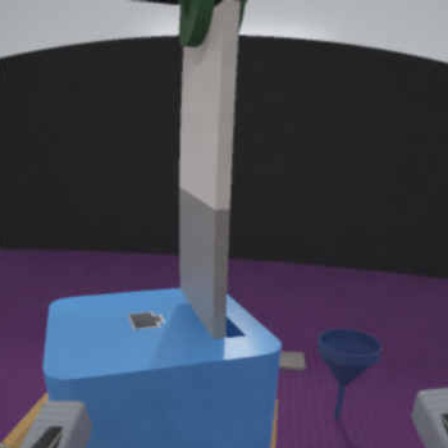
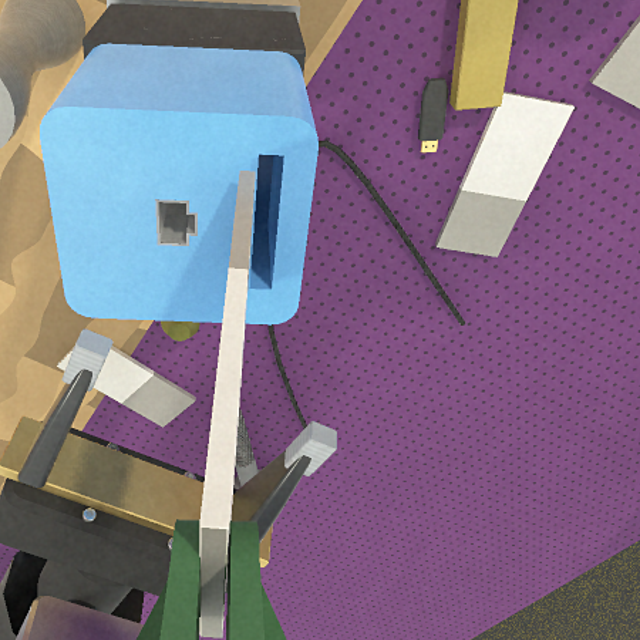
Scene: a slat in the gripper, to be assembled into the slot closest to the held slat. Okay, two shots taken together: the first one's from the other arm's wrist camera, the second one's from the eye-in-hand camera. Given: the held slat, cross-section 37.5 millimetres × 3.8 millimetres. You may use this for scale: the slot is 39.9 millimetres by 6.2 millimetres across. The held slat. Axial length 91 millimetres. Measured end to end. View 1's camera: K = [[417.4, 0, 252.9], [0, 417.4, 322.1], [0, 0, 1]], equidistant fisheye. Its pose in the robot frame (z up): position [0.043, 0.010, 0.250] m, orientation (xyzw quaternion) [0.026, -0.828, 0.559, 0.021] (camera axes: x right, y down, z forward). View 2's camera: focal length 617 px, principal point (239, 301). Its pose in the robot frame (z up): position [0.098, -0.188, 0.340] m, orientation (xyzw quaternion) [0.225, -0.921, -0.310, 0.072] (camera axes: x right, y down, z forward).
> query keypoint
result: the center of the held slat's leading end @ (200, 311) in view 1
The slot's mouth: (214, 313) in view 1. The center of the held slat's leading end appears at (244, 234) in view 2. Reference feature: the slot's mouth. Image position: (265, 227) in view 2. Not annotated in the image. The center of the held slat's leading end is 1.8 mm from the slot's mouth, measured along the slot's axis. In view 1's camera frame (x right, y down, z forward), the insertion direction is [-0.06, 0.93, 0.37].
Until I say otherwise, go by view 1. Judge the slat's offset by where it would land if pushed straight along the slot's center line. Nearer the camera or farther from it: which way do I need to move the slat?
Farther from it.

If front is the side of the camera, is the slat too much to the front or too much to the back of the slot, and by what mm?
Too much to the front, 3 mm.

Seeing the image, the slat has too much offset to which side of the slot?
The left

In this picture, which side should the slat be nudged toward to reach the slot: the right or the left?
It should be nudged toward the right.

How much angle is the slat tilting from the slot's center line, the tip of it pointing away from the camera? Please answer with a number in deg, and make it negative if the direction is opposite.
5

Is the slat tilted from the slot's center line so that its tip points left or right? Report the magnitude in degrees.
1° right

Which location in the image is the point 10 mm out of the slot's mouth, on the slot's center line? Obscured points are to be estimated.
(215, 284)

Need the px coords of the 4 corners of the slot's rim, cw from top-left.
(190, 295), (205, 294), (246, 336), (227, 338)

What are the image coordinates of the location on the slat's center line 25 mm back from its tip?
(200, 236)

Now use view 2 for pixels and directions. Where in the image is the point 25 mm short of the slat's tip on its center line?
(238, 298)

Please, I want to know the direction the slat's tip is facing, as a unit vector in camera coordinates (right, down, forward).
[0.06, -0.67, 0.74]

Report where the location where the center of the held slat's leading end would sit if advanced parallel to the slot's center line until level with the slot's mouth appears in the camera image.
(244, 231)

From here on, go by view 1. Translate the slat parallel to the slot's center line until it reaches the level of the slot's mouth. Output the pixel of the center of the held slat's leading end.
(200, 316)

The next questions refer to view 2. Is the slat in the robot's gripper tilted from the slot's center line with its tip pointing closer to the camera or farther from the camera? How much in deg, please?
5° closer

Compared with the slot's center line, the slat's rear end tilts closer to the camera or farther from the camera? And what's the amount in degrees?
5° farther
